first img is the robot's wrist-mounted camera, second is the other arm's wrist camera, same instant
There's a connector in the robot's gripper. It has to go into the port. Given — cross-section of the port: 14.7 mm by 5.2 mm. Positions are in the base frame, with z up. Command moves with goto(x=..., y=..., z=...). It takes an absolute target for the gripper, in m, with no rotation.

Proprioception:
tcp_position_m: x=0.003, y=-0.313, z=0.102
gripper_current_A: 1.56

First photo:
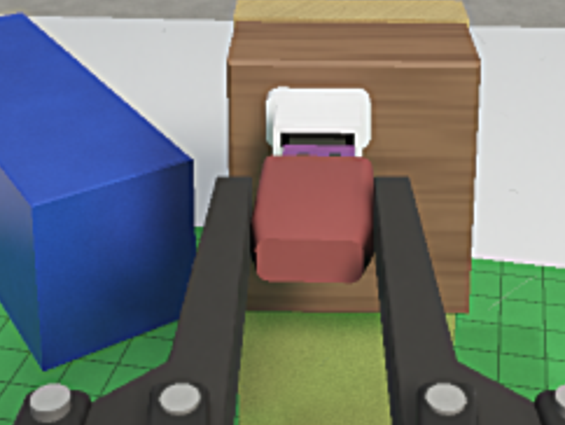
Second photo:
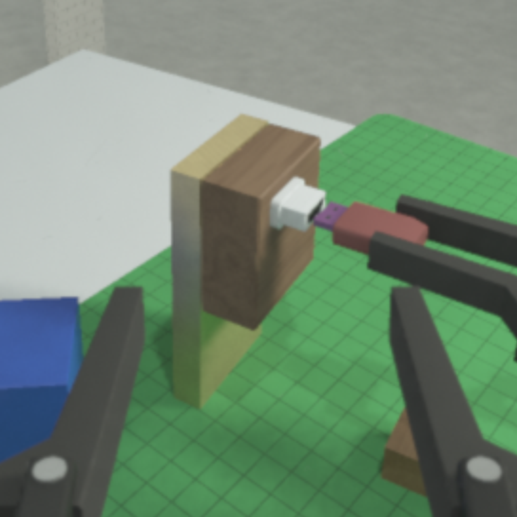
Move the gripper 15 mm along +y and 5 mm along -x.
goto(x=-0.002, y=-0.298, z=0.102)
